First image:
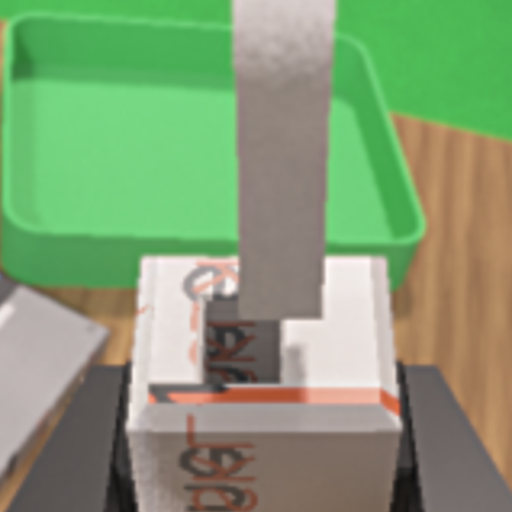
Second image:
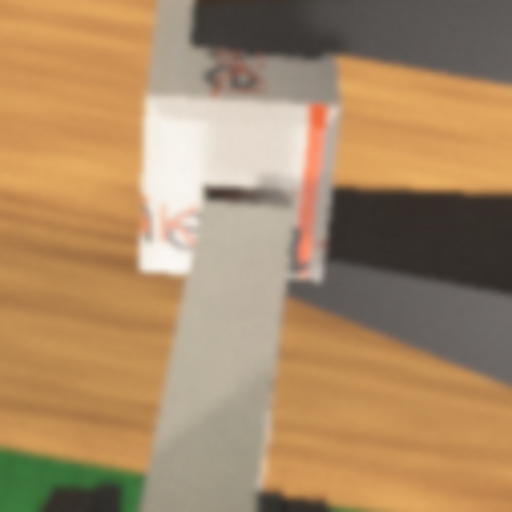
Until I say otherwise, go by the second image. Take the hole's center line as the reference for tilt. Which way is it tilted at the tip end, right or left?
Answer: right

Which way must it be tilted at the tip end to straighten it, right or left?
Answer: left

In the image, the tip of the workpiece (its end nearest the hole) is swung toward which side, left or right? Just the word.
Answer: right

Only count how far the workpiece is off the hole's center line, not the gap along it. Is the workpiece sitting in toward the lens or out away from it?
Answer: in

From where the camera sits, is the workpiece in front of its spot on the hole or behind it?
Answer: in front

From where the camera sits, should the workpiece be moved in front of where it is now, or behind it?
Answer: behind
